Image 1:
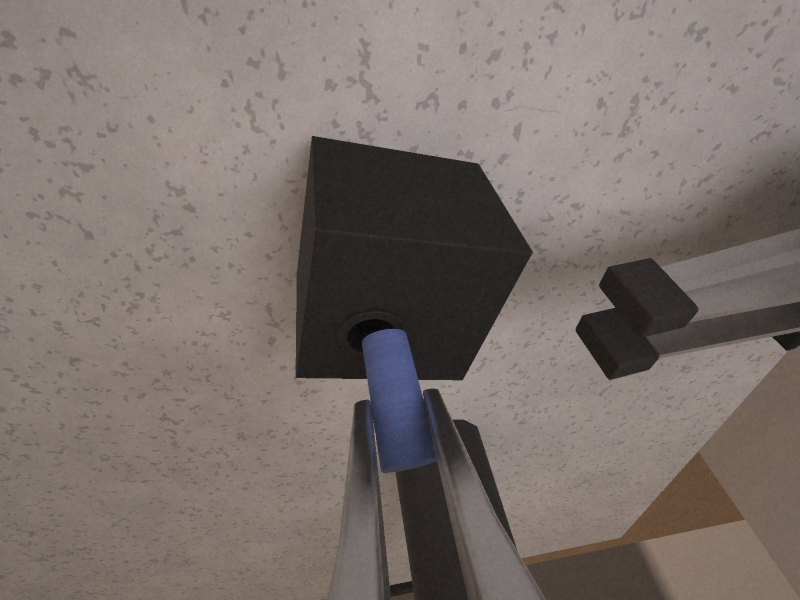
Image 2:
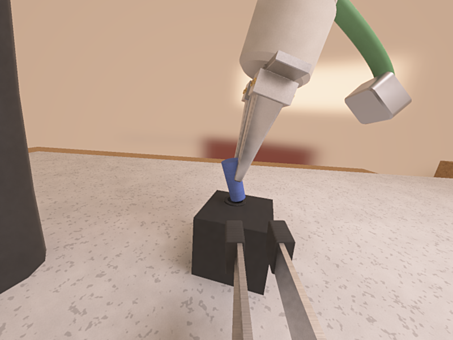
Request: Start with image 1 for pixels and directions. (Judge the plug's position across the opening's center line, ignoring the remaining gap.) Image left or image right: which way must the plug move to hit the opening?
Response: Image left
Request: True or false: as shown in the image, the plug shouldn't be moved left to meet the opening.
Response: False
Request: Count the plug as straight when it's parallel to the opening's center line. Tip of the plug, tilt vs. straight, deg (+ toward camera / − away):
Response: 17.6°
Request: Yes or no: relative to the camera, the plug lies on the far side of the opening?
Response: No
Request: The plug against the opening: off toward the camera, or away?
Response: toward the camera
